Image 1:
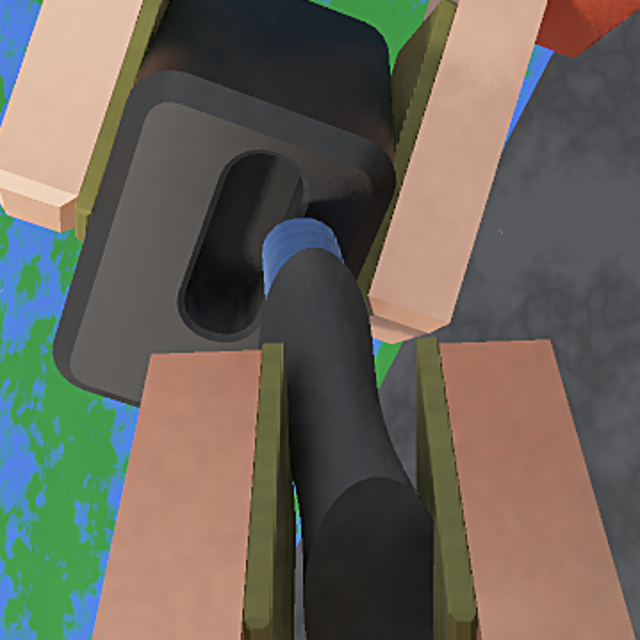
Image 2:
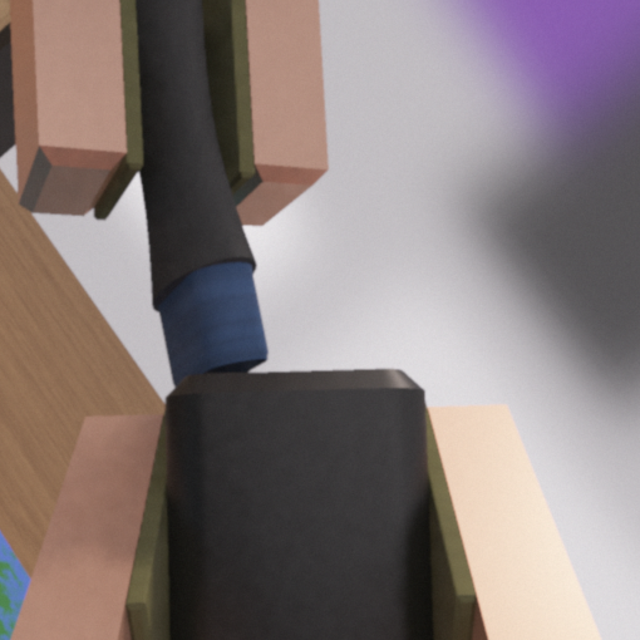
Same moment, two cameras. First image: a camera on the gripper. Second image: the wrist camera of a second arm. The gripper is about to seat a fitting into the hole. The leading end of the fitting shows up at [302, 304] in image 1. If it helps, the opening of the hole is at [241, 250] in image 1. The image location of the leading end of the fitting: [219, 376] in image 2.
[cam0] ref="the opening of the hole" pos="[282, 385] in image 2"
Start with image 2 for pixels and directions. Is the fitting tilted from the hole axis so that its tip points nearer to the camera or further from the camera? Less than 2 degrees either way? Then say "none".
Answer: none

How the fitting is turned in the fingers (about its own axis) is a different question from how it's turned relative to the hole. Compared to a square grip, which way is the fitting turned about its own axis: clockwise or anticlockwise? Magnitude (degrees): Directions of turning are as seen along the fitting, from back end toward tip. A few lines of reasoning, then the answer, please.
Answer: Across its tip, its midline runs from [191, 380] to [247, 372]
Square in the fingers, that would run from [191, 380] to [247, 372]
So it's rolled about 0°
Answer: 0 degrees

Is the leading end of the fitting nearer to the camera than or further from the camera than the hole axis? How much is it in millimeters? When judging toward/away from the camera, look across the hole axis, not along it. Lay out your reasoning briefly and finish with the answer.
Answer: Image 2: tip at [219, 376], hole at [282, 385]
Image 1: tip at [302, 304], hole at [241, 250]
Let g be the gap along the axis, d the offset away from image 2's camera, and s the offset to the right in image 2
s ≈ -7.2 mm
In image 2 it looks 1.2 mm out along the axis: 0.99 g - 0.12 d = 1.2
In image 1 it looks 4.2 mm out along the axis: 0.45 g + 0.89 d - 0.11 s = 4.2
Solving: g = 1.6 mm, d = 3.0 mm
Answer: further, 3.0 mm

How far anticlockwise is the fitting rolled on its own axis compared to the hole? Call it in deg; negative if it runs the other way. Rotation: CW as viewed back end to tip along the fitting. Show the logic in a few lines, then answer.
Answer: Across its tip, its midline runs from [191, 380] to [247, 372]
Matched to the hole, that would run from [190, 382] to [248, 370]
So it's rolled about 23° anticlockwise
Answer: 23

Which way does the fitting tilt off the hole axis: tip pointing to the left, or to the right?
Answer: right
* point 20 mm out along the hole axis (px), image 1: [224, 353]
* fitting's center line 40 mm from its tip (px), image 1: [369, 577]
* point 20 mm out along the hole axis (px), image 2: [277, 212]
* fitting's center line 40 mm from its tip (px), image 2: [154, 47]
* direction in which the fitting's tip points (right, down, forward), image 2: [0.20, 0.98, -0.04]
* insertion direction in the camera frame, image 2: [0.03, 1.00, -0.05]
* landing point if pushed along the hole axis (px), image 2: [220, 389]
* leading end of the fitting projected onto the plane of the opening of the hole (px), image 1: [302, 296]
